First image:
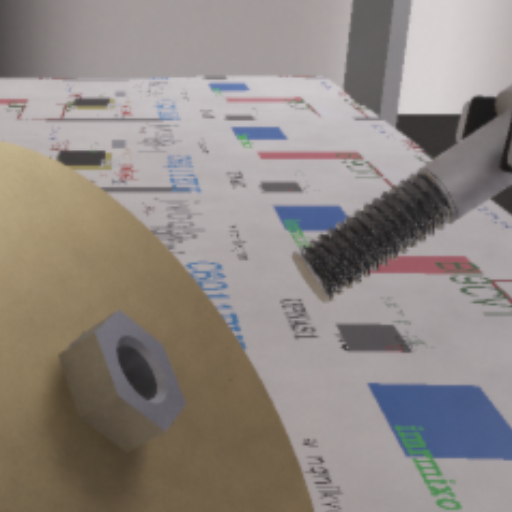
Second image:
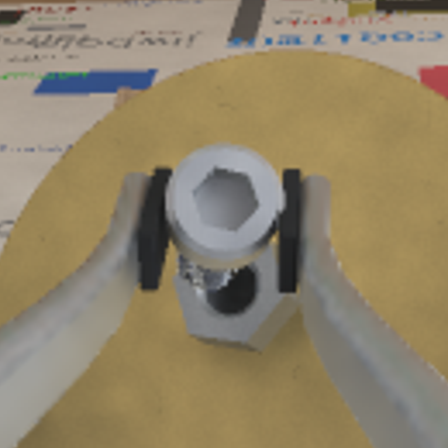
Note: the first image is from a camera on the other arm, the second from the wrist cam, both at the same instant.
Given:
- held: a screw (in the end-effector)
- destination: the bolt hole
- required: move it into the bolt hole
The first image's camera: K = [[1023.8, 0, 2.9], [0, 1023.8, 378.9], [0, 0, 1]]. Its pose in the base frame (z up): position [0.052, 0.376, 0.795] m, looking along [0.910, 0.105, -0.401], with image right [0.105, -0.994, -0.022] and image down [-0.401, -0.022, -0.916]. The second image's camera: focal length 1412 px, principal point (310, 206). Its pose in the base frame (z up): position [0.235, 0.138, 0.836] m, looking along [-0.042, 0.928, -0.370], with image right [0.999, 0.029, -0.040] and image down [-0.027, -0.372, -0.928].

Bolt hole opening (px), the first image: (142, 368)
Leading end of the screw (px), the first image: (308, 278)
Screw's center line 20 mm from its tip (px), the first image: (421, 204)
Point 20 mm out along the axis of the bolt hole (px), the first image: (241, 309)
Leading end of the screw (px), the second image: (207, 262)
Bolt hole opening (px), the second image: (228, 285)
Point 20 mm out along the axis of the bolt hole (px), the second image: (186, 256)
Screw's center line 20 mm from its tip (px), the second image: (213, 239)
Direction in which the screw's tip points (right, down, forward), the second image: [-0.12, 0.21, 0.97]
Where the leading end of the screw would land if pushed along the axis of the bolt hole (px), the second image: (266, 304)
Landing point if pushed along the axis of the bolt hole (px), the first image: (165, 363)
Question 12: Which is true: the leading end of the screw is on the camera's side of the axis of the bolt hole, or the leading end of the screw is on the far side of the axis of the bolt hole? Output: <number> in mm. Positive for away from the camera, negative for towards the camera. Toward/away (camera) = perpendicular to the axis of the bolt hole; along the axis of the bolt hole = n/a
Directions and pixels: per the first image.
+8.4
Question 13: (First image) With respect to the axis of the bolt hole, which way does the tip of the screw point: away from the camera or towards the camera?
Towards
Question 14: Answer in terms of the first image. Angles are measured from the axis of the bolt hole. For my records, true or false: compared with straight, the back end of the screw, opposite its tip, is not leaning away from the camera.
False
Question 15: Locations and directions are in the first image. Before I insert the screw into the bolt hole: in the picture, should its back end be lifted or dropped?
Dropped
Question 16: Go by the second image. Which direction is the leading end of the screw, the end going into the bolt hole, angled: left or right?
left
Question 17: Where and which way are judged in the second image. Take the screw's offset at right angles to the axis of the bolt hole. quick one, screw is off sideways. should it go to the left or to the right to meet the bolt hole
to the left
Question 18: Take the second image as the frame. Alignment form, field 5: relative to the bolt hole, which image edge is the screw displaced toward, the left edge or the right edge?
Right edge
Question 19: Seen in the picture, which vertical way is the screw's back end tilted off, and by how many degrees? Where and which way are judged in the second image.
Down, 6°
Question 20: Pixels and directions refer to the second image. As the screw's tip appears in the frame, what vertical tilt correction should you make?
Tip tilted down
